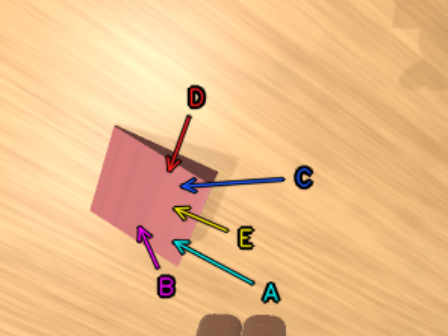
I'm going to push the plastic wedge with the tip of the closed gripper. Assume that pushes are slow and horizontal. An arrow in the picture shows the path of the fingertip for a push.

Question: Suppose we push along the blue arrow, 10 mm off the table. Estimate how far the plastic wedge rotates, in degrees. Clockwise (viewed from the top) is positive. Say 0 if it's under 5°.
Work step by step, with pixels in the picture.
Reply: The push goes from (282, 179) to (182, 186).
In the picture, it goes mostly left.
The center of mass is at (163, 201).
The push's line passes above the center of mass.
Pushing left, above the center of mass, turns it counterclockwise.
Answer: -28
